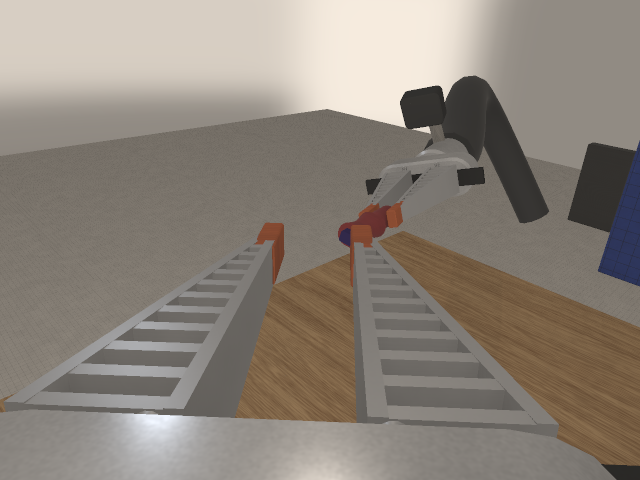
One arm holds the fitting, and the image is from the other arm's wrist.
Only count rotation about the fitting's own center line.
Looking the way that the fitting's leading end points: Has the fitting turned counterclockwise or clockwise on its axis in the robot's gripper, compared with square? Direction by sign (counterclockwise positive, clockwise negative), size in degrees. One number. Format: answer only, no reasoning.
29.7

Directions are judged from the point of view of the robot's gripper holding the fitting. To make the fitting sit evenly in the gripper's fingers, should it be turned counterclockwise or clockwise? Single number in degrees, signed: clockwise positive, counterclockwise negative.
29.7

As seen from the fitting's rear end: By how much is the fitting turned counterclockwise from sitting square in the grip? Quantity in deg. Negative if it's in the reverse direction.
29.7
